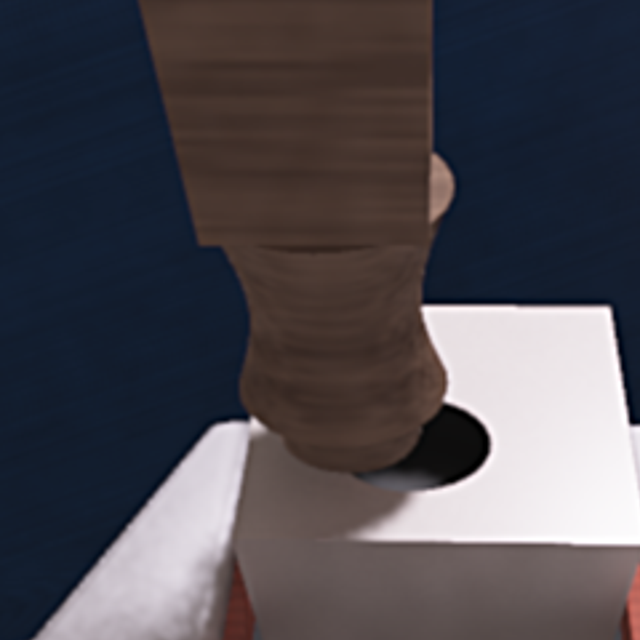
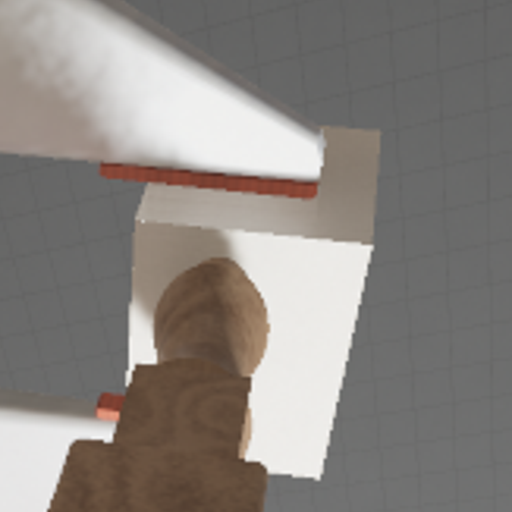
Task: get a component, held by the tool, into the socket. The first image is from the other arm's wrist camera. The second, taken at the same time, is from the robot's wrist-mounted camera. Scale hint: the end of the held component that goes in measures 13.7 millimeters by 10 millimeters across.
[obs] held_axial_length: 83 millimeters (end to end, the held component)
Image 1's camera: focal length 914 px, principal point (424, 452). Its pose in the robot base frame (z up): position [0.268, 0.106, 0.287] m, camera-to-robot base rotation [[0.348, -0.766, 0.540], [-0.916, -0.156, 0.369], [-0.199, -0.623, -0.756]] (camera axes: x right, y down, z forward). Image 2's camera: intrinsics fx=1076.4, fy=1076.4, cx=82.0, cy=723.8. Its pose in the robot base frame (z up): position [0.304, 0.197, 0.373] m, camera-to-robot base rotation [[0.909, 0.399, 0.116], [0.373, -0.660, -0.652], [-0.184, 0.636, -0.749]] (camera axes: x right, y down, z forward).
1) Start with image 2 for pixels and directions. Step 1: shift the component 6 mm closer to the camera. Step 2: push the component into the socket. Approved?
Not yet. That move goes the wrong way. Move the component 6 mm farther from the camera. Then guide it straight in.
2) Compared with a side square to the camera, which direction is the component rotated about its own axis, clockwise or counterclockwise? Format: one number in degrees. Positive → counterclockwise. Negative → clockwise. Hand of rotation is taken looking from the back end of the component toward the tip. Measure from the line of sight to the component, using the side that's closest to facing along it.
6
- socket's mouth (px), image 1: (413, 442)
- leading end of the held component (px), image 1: (350, 434)
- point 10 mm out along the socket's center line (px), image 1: (411, 372)
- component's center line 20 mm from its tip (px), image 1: (333, 277)
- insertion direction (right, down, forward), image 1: [0.01, 0.62, 0.78]
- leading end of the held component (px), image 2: (217, 302)
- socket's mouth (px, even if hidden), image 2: (208, 340)
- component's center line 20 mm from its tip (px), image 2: (197, 386)
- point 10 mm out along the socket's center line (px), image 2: (198, 381)
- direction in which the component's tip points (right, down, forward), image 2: [0.20, -0.77, 0.61]
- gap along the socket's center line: 0 mm
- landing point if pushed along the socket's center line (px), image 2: (217, 300)
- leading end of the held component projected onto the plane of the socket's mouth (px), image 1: (350, 436)
